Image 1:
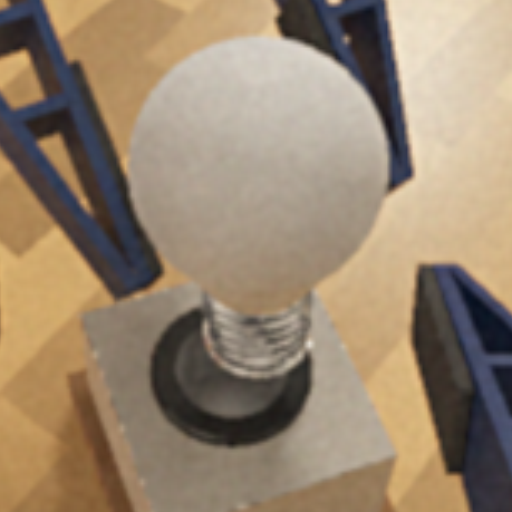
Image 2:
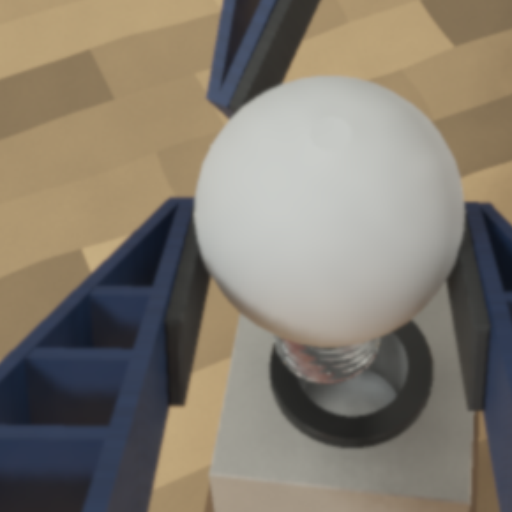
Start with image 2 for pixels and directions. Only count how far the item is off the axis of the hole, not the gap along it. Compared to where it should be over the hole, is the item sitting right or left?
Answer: left
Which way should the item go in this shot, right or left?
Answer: It should go right.
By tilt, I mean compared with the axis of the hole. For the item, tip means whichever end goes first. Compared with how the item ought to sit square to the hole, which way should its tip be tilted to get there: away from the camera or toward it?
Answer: Toward it
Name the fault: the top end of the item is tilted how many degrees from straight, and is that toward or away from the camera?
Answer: 5 degrees toward the camera
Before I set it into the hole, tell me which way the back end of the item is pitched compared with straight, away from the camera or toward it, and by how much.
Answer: Toward the camera by 5°
